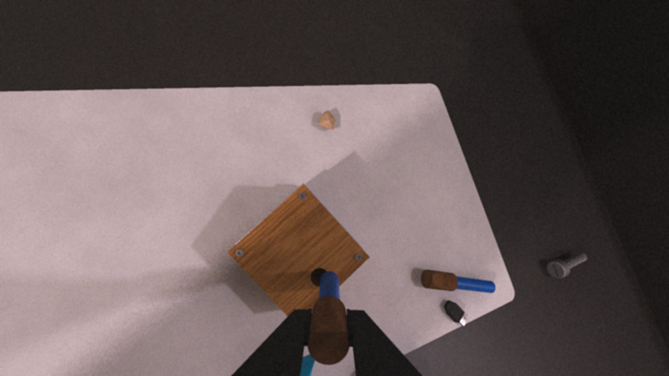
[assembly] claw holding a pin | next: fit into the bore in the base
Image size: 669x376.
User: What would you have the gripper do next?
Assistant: Tilt the pin's back end 6.2 degrees right, pivoting on its tip. Shift the pin 6 mm left and 3 mm to the near side. Then slide it straight in.
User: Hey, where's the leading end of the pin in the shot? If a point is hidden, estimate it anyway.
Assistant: (329, 279)
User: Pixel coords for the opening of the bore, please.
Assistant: (319, 277)
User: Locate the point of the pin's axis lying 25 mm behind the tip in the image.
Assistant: (329, 294)
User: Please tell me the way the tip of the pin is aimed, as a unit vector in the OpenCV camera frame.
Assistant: [-0.01, -0.02, 1.00]
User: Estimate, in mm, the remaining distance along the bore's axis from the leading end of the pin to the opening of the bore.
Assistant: Hard to tell when looking along the axis: probably 0 to 8 mm. A look from the side would help.
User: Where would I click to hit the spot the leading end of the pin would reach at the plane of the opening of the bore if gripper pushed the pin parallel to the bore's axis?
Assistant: (329, 278)
